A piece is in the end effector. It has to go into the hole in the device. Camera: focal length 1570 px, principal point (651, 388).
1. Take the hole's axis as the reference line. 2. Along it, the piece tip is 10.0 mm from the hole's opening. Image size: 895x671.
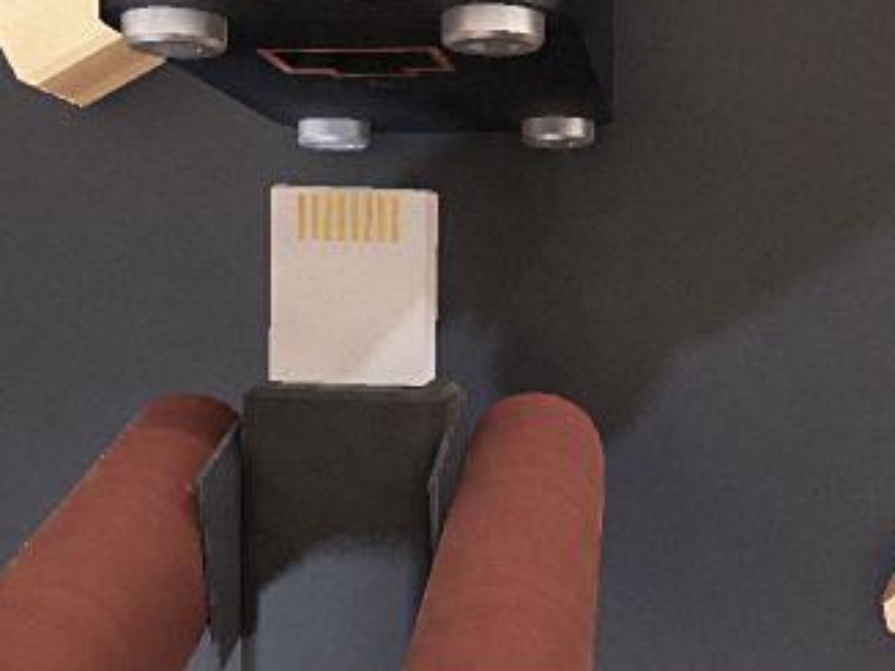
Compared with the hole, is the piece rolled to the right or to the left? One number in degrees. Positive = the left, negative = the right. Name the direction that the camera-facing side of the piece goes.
-2

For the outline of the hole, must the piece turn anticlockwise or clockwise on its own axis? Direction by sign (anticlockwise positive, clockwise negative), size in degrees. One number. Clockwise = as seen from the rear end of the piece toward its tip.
2

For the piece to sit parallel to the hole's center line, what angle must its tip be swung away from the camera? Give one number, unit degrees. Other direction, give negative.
6

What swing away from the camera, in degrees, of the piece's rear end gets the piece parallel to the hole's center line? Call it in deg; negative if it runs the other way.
-6
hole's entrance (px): (359, 60)
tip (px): (357, 188)
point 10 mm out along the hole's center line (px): (359, 189)
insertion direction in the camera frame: [0.00, -1.00, -0.01]
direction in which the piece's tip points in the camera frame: [0.03, -0.99, -0.10]
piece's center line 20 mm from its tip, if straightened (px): (357, 448)
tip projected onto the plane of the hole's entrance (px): (356, 57)
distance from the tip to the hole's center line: 1.0 mm
